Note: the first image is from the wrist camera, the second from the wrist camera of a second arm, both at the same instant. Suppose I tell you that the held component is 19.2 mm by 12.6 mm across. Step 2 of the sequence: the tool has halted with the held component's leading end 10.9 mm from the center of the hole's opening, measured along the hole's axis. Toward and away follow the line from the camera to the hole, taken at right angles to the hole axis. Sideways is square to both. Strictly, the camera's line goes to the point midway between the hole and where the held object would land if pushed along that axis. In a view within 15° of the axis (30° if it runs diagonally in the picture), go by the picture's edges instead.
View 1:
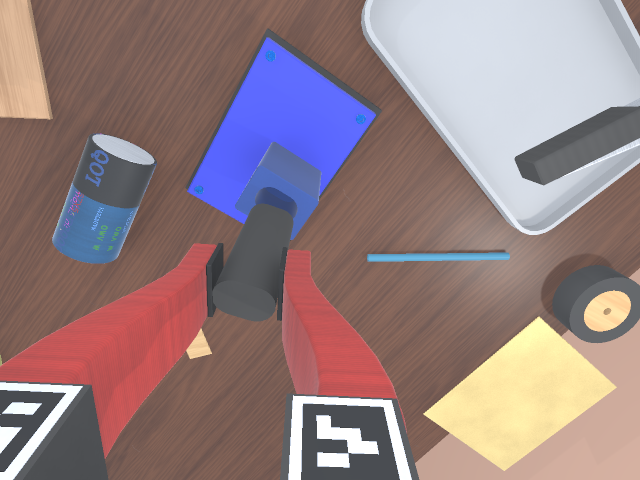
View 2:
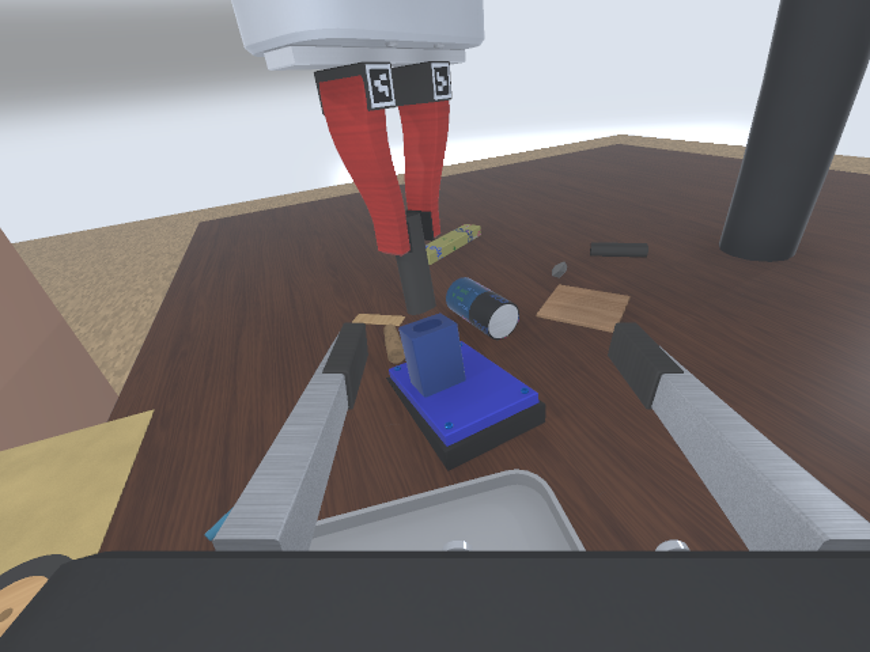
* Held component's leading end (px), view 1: [271, 219]
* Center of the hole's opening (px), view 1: [276, 204]
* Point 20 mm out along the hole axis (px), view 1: [269, 224]
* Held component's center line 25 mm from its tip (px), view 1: [261, 248]
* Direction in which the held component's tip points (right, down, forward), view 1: [0.03, -0.47, 0.88]
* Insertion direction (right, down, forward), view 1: [0.03, -0.47, 0.88]
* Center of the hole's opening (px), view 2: [427, 325]
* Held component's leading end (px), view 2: [421, 308]
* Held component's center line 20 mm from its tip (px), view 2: [415, 278]
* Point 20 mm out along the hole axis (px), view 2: [421, 295]
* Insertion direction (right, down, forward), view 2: [0.16, 0.90, 0.41]
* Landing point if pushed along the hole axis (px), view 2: [424, 324]
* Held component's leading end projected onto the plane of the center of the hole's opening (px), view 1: [274, 209]

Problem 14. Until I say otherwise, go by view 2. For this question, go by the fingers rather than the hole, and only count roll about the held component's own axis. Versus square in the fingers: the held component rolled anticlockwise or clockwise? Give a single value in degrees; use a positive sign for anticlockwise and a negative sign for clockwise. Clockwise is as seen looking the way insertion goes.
-15

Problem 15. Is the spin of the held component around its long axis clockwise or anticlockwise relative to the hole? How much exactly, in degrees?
Anticlockwise, 13°

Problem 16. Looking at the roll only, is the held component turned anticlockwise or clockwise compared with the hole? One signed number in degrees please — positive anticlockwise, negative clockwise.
13

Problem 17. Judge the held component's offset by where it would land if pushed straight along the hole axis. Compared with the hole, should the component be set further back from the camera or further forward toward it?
Further forward

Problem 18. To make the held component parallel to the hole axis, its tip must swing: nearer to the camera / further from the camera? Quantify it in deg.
0°
